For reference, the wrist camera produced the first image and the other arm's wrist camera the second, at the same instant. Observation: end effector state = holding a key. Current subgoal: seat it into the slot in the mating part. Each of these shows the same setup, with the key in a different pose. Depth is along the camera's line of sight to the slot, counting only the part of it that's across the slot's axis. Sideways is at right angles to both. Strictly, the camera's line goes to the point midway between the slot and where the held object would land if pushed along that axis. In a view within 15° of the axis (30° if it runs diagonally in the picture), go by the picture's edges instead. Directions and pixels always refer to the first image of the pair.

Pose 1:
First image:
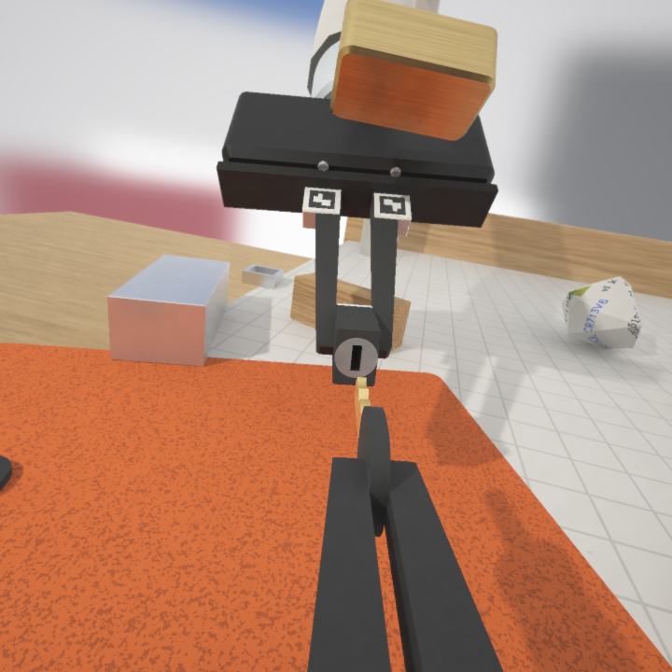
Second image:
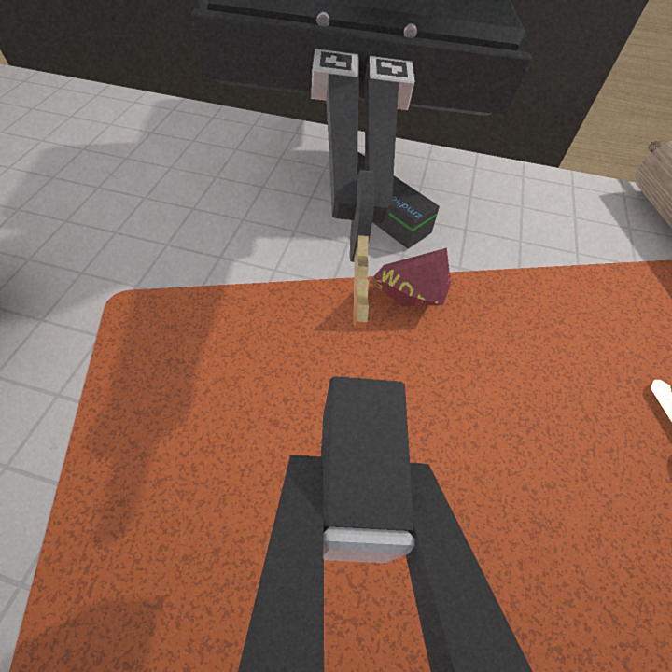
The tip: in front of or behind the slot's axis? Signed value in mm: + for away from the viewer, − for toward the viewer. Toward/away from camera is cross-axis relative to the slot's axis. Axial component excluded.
0
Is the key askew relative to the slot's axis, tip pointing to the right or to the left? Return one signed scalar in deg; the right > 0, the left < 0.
0
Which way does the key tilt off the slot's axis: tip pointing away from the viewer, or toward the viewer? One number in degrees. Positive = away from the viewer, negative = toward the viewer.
0
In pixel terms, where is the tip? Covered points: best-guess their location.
(359, 384)
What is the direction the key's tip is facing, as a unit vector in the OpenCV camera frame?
[-0.01, -0.35, 0.94]

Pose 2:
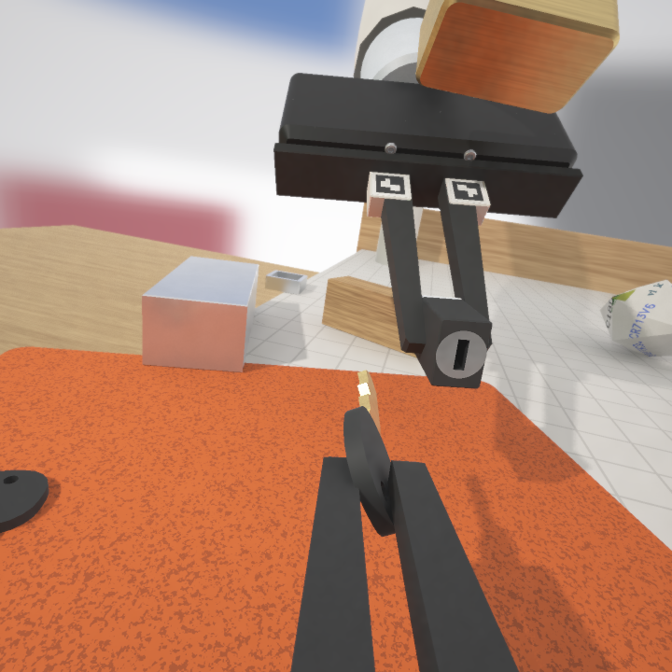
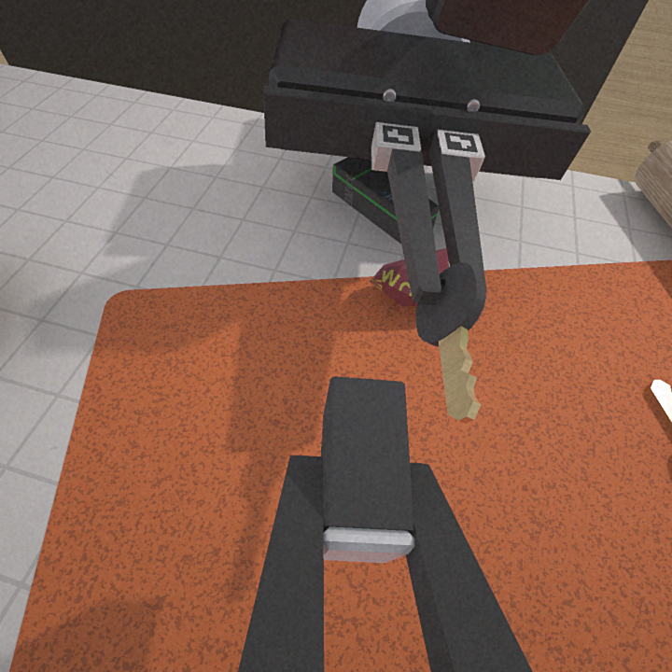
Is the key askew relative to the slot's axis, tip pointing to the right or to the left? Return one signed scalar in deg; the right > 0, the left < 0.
4
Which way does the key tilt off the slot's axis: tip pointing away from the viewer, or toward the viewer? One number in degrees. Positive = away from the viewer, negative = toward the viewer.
-4
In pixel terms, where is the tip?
(366, 377)
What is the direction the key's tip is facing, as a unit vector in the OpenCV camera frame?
[0.03, -0.41, 0.91]

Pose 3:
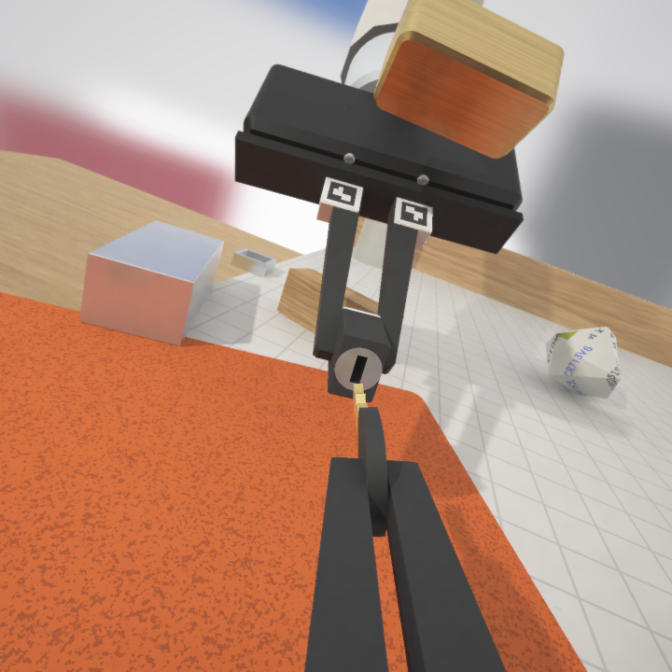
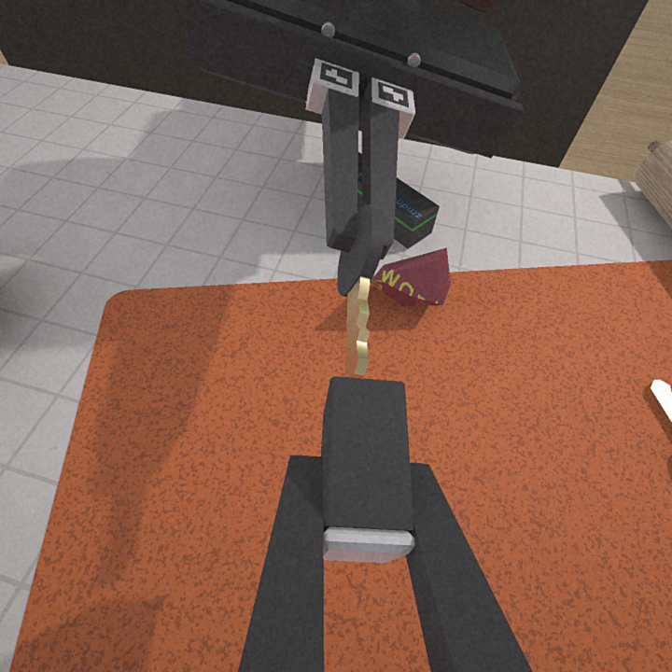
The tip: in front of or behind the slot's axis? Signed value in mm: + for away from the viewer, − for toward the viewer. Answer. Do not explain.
4
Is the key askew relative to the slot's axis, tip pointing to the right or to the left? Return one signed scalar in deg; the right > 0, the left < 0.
-1
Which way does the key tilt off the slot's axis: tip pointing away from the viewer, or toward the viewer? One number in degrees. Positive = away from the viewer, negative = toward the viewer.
3
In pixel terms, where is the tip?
(357, 391)
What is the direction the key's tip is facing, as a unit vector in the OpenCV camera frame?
[-0.02, -0.30, 0.95]
